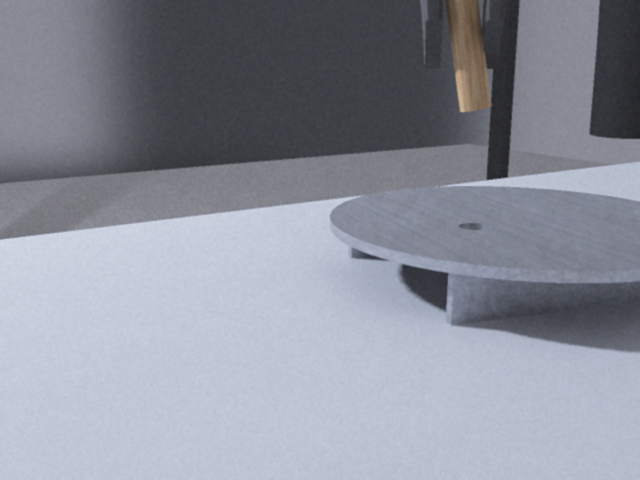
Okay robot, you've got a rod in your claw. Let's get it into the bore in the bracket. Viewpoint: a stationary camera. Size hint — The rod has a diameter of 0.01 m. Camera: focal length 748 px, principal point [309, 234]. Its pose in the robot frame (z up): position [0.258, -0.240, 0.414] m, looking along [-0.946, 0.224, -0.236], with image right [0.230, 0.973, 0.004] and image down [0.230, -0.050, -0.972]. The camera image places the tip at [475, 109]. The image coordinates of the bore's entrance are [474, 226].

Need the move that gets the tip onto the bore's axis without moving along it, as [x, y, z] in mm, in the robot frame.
[0.3, 1.8, 0.0]
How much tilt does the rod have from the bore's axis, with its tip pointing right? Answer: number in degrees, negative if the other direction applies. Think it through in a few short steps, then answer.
Tip at [475, 109]
30 mm back along its center line: [463, 14]
If it were straight, that would be at [481, 13]
The difference has a component of 17.7 px left
At about 3.23 px/mm, that's 17.7 / 3.23 = 5.5 mm
Its rear end leans asin(5.5 / 30) = 11° that way, so its tip points right
Answer: +11
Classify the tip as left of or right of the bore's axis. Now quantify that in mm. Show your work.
Tip at [475, 109], bore at [474, 226]
Gap along the axis ≈ 39.2 mm
Pushed straight in, it lands at [469, 226]
Its miss has a component of 5.3 px left
Scale that way ≈ 3.03 px/mm
Offset = 5.3 / 3.03 = 1.7 mm
Answer: 1.7 mm left
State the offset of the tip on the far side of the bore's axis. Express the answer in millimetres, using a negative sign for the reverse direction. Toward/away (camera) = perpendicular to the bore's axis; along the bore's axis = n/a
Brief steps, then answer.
Tip at [475, 109], bore at [474, 226]
Gap along the axis ≈ 39.2 mm
Pushed straight in, it lands at [469, 226]
Its miss has a component of 0.4 px toward the camera
Scale that way ≈ 0.65 px/mm
Offset = 0.4 / 0.65 = 0.6 mm
Answer: -0.6
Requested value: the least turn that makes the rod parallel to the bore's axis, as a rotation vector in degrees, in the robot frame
[-10, 4, 0]
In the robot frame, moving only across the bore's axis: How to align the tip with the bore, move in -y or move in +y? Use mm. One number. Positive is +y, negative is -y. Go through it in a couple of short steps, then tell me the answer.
Move right ≈ 1.7 mm, along [0.44, 0.90, 0.00]
Move away from the camera ≈ 0.6 mm, along [-0.90, 0.44, 0.00]
y: 1.7 × 0.9 + 0.6 × 0.44 = 1.8 mm
Answer: +1.8
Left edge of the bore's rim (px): [458, 225]
